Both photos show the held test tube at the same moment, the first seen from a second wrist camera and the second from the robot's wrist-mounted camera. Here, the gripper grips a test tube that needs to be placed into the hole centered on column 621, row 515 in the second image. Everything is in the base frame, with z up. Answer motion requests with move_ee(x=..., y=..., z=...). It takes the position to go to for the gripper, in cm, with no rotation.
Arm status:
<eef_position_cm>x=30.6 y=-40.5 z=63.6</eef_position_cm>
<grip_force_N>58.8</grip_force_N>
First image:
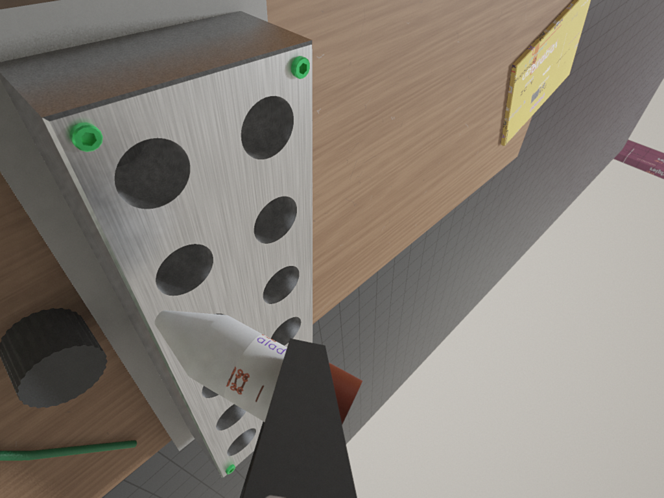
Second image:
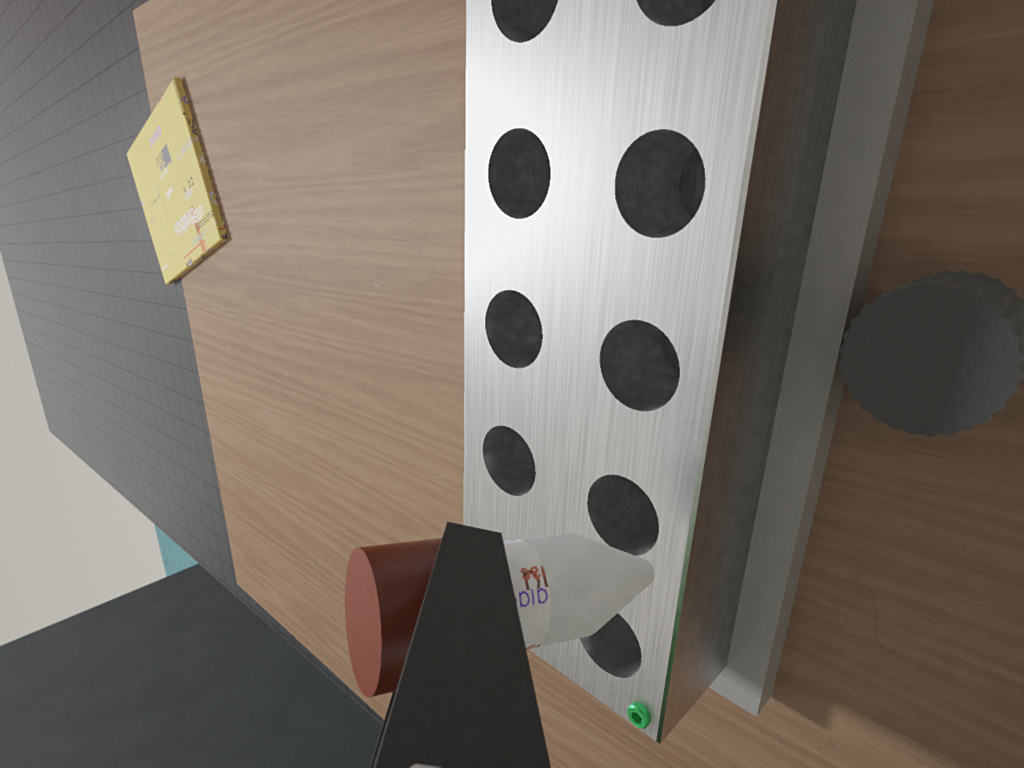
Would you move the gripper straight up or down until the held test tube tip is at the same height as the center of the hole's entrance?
move_ee(x=30.6, y=-40.5, z=62.4)
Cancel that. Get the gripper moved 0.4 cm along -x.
move_ee(x=30.2, y=-40.5, z=63.6)
